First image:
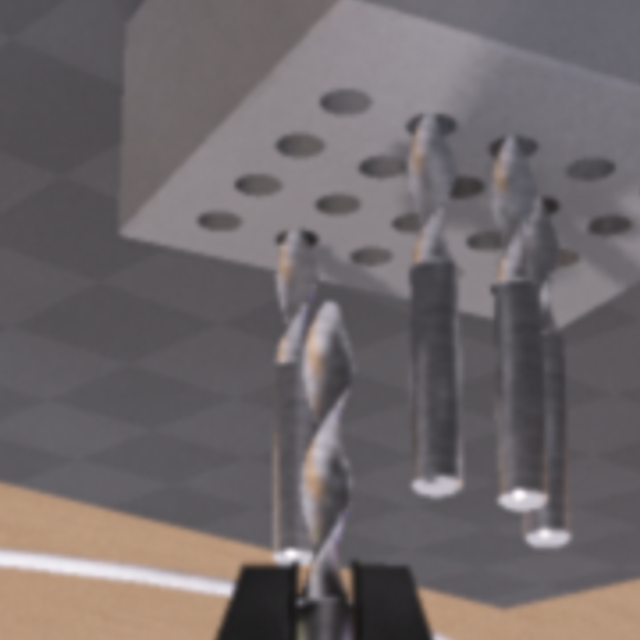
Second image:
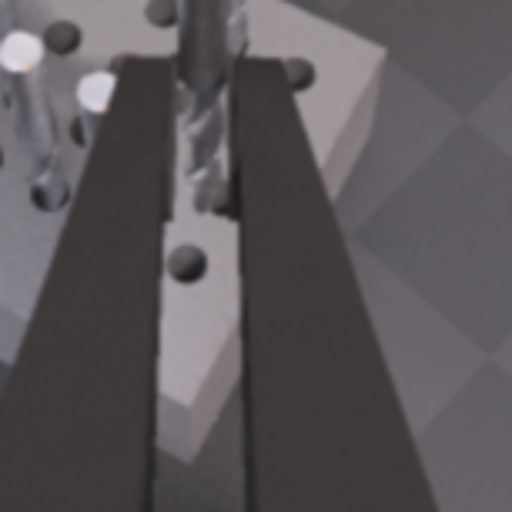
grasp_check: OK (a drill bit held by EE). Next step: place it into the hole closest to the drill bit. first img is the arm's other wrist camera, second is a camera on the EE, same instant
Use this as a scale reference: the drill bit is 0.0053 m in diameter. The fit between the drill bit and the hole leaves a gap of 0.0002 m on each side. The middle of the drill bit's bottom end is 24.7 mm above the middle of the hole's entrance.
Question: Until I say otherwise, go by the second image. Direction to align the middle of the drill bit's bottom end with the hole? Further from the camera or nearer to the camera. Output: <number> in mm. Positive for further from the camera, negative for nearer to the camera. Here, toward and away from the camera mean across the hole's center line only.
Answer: 0

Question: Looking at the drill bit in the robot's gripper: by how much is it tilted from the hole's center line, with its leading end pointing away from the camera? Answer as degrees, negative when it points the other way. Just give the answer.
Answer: -1

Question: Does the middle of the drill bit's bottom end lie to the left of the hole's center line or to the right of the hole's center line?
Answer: Right

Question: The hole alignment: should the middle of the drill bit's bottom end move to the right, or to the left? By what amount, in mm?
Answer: Left, 2 mm

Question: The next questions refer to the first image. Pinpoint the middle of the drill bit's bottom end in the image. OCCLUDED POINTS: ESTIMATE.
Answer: [329, 311]

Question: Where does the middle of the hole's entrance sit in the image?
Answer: [346, 102]

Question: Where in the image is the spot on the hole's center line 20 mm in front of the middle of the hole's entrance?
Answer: [346, 271]

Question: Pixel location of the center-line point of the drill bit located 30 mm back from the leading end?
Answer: [325, 590]

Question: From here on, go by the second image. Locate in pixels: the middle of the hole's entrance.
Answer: [187, 264]

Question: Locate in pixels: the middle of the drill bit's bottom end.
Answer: [199, 195]

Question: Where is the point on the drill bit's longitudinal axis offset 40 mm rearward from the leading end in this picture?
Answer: [203, 31]

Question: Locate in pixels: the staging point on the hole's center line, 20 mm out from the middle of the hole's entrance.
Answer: [185, 207]

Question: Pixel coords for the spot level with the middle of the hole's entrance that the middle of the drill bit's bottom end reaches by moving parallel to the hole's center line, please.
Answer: [200, 267]

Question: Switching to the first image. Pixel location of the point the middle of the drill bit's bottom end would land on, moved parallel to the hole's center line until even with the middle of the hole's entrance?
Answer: [329, 100]
